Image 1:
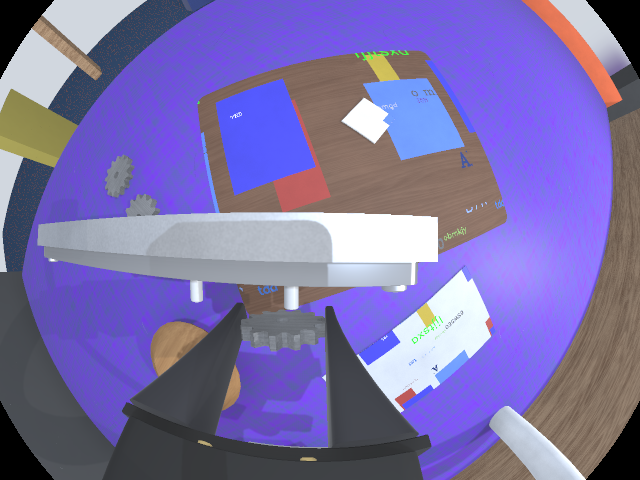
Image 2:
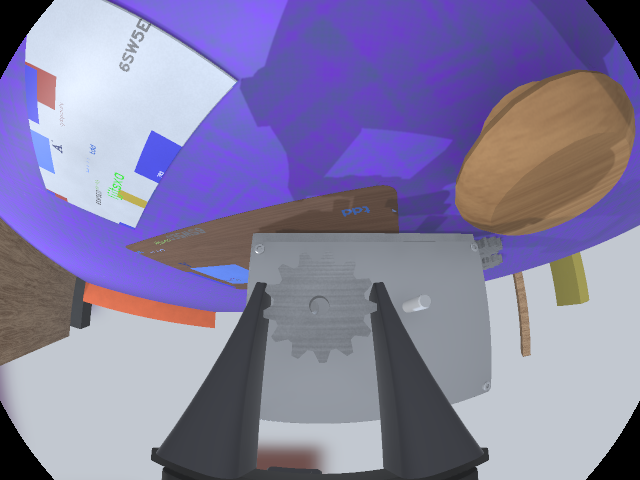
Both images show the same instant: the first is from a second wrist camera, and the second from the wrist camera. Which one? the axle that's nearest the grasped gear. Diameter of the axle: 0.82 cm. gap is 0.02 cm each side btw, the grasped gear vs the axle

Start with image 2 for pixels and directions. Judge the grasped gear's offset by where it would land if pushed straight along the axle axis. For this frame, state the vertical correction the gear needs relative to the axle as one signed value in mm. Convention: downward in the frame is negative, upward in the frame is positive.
+1.2 mm
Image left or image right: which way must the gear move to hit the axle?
Image left
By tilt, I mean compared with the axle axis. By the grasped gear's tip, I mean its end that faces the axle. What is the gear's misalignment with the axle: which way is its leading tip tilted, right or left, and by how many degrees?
Right, 2.0 degrees
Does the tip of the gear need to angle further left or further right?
Further left
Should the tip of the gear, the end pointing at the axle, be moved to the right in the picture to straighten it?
No
